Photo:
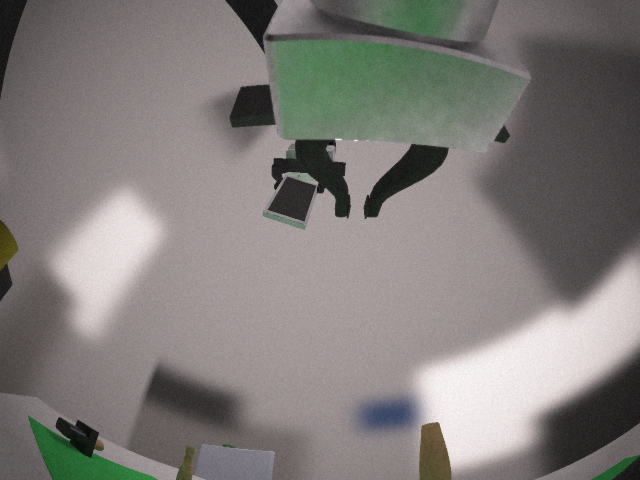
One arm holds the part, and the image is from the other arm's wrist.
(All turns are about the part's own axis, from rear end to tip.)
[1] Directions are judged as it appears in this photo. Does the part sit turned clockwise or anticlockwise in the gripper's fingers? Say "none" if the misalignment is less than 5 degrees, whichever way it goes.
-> clockwise
